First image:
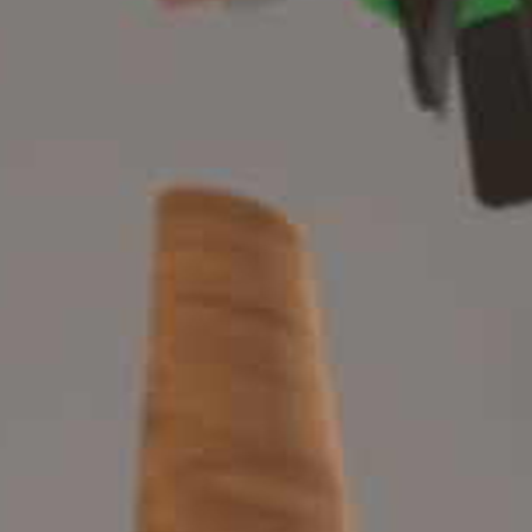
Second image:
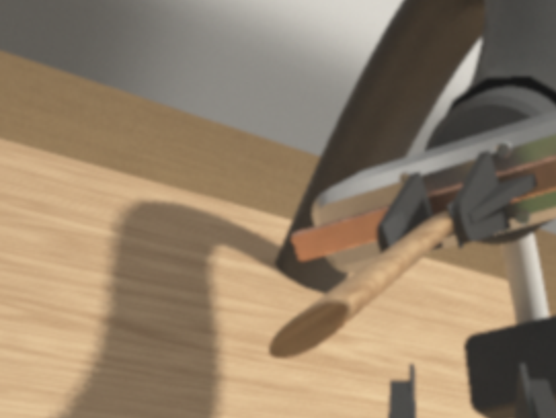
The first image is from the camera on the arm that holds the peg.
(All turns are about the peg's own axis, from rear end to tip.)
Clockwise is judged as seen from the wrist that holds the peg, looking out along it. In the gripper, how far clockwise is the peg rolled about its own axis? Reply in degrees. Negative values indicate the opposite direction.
+16
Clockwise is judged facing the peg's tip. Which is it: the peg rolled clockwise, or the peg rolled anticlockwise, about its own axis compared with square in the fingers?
Anticlockwise
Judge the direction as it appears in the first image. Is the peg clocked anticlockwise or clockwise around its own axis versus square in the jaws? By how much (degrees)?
Clockwise, 16°
